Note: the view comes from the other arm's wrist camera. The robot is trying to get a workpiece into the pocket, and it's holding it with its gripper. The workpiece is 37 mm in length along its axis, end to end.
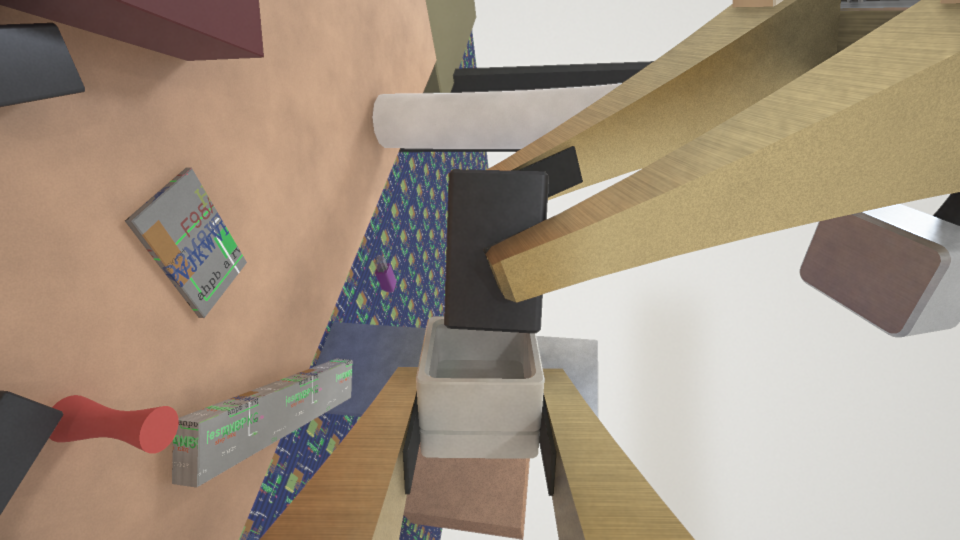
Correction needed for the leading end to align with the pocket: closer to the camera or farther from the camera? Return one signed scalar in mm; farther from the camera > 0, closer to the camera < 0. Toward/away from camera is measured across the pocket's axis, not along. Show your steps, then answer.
Leading end at (494, 322), pocket at (480, 345)
Gap along the axis ≈ 4.3 mm
Pushed straight in, it lands at (494, 336)
Its miss has a component of 9.7 px farther from the camera
Scale that way ≈ 2.16 px/mm
Offset = 9.7 / 2.16 = 4.5 mm
Answer: -4.5

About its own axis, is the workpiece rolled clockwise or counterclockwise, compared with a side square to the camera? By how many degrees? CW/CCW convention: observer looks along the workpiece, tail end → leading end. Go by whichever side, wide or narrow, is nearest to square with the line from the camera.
clockwise, 3°

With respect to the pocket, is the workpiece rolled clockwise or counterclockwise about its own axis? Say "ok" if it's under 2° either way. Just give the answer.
clockwise

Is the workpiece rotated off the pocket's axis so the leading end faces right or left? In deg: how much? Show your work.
Leading end at (494, 322)
30 mm back along its center line: (499, 205)
If it were straight, that would be at (497, 211)
The difference has a component of 3.0 px right
At about 4.13 px/mm, that's 3.0 / 4.13 = 0.7 mm
Its tail end leans asin(0.7 / 30) = 1° that way, so its leading end points left
Answer: left, 1°

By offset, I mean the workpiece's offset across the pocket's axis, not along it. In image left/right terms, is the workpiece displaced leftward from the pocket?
No

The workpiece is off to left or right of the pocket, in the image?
Right

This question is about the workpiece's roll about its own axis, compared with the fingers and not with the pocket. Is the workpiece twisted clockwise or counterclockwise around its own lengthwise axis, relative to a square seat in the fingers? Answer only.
clockwise

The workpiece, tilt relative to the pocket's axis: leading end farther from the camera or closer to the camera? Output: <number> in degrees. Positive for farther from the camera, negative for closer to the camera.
-21
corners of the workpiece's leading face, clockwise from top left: (459, 313), (535, 317), (537, 333), (446, 328)
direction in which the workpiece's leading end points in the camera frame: [-0.04, 0.99, 0.10]
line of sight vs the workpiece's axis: 79°
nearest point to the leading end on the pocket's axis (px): (480, 331)
